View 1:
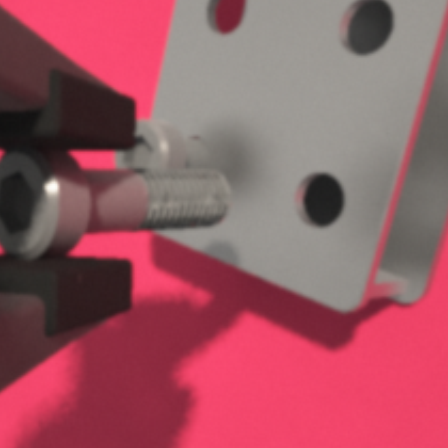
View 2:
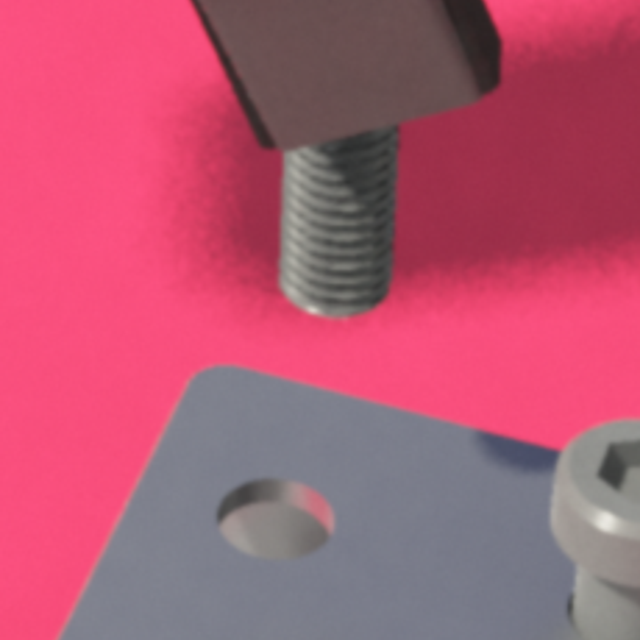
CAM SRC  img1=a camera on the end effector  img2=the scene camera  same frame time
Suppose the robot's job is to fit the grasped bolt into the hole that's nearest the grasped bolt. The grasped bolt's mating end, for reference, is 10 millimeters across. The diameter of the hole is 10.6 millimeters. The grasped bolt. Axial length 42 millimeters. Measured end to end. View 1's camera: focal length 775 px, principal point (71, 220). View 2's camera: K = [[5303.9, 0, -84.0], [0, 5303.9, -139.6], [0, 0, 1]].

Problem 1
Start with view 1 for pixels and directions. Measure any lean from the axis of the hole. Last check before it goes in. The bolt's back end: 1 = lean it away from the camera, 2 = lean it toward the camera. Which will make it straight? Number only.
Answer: 1
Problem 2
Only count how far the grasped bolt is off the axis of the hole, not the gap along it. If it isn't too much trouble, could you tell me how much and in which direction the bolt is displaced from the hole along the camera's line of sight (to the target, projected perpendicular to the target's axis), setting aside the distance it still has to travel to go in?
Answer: 3.7 mm away from the camera
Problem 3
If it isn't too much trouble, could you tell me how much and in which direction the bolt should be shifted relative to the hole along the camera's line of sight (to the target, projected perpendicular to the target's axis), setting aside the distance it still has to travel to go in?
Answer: 3.7 mm toward the camera
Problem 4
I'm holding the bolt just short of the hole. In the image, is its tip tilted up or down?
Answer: Up
